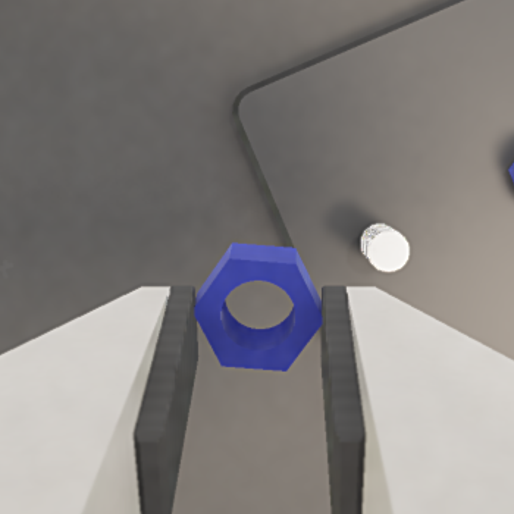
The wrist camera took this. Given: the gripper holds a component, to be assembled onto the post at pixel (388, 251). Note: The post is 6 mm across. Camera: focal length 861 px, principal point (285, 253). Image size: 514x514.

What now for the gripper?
Swing the component's rear end 9° up in the image, pivoting on its leading end. Shift the component 17 mm right and 1 mm down in the image. Then push it straight on.
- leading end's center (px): (260, 296)
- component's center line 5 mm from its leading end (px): (258, 315)
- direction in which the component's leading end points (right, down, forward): [0.00, -0.28, 0.96]
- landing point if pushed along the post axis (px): (265, 243)
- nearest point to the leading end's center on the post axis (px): (453, 308)
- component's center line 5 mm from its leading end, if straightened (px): (259, 306)
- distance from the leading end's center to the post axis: 17 mm
